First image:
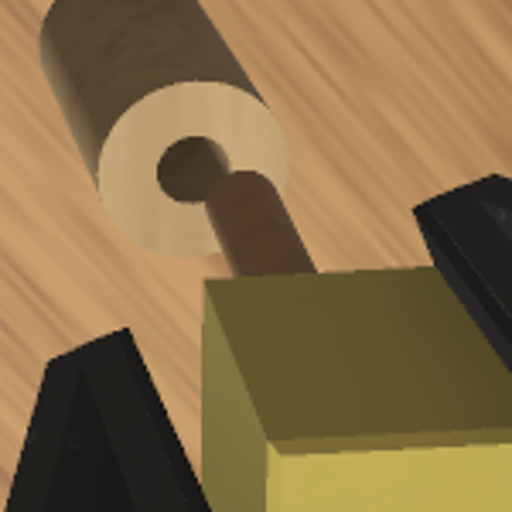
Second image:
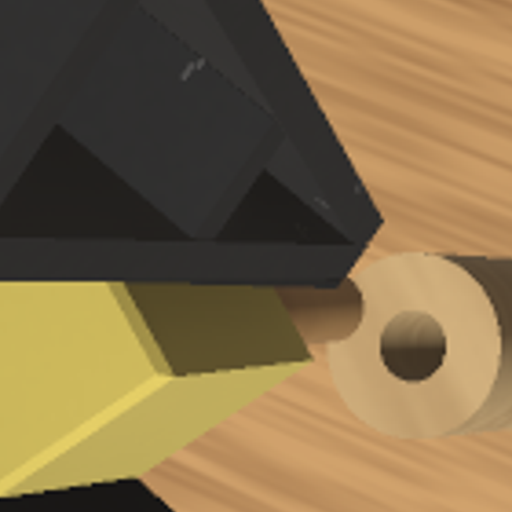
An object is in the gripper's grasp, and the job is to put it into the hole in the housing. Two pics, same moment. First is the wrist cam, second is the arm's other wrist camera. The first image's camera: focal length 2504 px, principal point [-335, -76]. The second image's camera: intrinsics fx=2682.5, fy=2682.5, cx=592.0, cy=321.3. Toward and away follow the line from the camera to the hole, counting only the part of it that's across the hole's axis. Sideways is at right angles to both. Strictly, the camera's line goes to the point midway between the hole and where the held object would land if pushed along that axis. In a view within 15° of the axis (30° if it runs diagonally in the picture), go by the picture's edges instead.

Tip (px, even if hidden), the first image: [240, 198]
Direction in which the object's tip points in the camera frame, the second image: [0.33, -0.04, 0.94]
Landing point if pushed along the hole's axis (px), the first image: [201, 131]
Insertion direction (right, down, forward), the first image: [-0.02, -0.31, 0.95]
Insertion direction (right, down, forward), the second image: [0.31, 0.00, 0.95]
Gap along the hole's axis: 10 mm
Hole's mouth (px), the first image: [193, 170]
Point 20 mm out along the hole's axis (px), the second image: [278, 349]

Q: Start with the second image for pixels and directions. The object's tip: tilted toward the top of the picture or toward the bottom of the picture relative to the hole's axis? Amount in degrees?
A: 2° up

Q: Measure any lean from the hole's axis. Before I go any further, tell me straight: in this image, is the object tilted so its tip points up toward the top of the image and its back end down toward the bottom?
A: Yes
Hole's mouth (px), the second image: [412, 345]
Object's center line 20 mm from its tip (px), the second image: [176, 319]
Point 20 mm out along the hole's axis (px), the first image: [275, 319]
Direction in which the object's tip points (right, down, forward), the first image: [0.01, -0.34, 0.94]
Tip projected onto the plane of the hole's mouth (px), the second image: [399, 307]

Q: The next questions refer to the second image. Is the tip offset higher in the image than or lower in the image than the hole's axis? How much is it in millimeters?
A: 2 mm higher

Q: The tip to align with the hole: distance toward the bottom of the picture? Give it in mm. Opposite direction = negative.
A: 2
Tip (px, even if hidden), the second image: [335, 306]

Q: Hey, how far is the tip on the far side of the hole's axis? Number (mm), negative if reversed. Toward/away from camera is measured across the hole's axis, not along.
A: 1

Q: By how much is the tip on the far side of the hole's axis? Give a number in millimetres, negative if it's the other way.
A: 1
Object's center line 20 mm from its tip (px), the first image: [321, 373]
